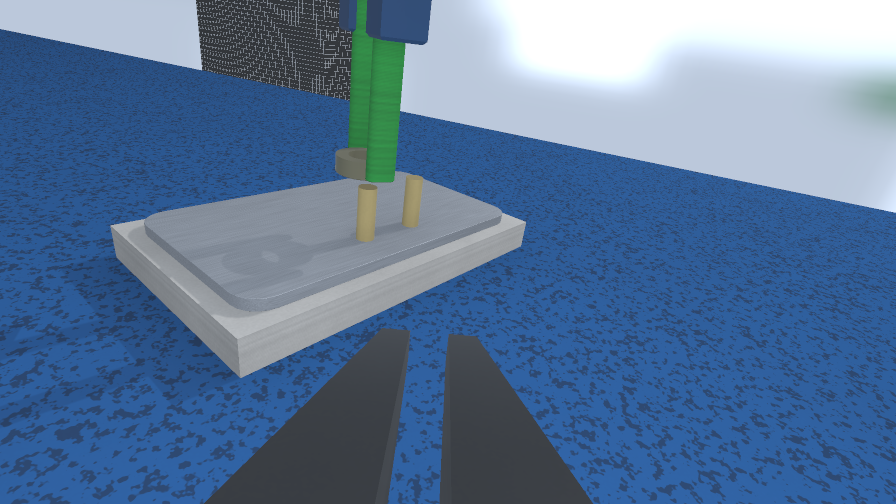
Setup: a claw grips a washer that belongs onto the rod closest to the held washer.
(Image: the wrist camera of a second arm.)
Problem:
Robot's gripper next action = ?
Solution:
It's lined up and straight, so push it straight on.
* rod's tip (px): (367, 186)
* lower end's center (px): (364, 172)
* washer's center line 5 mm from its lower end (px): (365, 158)
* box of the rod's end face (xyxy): [358, 183, 377, 190]
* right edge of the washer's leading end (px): (393, 174)
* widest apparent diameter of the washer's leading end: 59 px
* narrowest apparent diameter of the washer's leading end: 17 px
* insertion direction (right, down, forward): [-0.13, 0.90, 0.43]
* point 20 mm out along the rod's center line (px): (371, 132)
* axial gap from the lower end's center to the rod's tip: 5.0 mm
